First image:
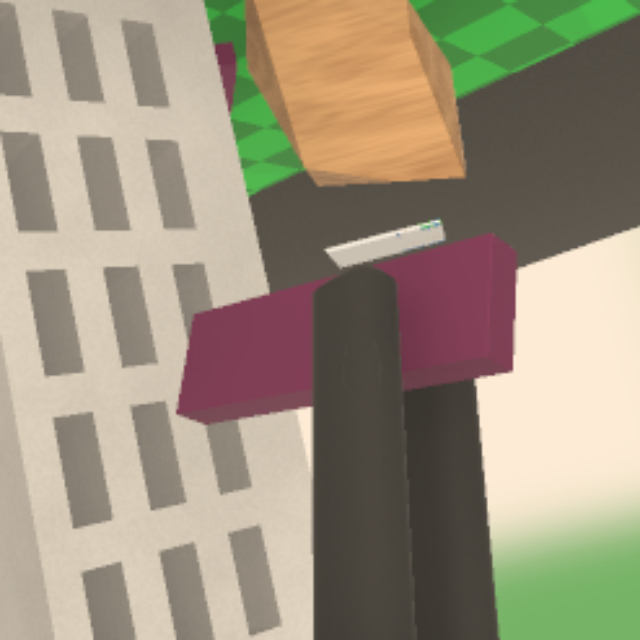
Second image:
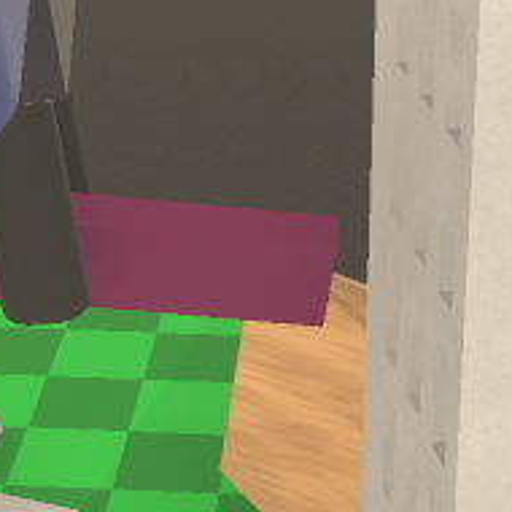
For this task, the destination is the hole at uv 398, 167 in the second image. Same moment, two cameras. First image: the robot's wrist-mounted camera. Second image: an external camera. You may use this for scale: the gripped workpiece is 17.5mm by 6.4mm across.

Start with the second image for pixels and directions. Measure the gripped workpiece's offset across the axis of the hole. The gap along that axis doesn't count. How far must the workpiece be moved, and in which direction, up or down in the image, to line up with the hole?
15 mm up
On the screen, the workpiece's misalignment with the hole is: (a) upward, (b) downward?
(b) downward
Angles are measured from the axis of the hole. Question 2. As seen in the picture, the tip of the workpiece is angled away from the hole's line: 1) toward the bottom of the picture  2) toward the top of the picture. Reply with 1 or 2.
1
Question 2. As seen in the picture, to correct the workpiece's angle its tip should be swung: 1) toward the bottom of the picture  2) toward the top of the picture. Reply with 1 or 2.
2
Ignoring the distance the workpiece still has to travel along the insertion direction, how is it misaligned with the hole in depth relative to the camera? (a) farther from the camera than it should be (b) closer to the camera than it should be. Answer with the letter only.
b
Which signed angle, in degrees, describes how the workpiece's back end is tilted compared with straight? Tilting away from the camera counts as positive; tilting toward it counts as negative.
+6°
